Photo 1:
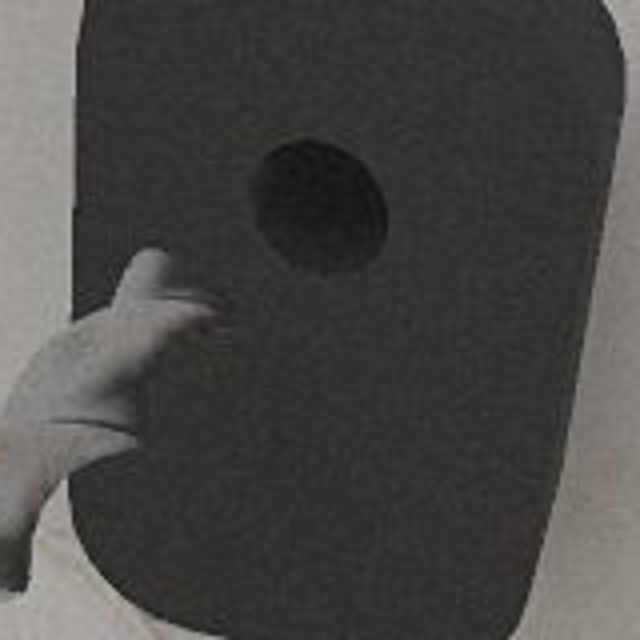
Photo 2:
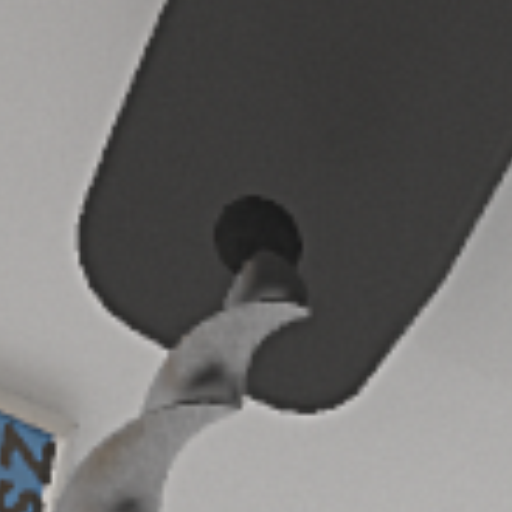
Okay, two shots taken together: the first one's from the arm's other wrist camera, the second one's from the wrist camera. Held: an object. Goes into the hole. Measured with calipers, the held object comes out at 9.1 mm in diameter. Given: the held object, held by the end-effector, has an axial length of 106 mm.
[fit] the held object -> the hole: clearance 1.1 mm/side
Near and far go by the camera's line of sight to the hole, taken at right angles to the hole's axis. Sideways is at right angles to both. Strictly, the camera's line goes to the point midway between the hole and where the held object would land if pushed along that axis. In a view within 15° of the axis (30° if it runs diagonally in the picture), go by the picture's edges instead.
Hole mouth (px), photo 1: (320, 209)
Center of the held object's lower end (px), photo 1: (189, 291)
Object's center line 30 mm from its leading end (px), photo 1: (49, 446)
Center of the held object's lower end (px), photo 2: (283, 282)
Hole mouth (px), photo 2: (257, 241)
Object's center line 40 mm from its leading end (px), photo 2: (146, 460)
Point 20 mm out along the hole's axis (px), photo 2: (185, 310)
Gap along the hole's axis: 12.8 mm
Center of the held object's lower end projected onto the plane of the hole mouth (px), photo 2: (325, 239)
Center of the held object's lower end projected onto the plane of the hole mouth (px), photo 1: (227, 240)

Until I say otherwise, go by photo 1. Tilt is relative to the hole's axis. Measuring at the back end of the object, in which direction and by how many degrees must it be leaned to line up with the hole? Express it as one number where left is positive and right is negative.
-4°

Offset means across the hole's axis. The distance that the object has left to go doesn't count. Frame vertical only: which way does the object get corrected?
Toward the top

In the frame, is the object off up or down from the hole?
down

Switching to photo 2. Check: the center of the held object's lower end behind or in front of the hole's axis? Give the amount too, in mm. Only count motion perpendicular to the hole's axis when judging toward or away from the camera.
In front, 6.7 mm

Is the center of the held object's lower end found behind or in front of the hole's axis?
In front
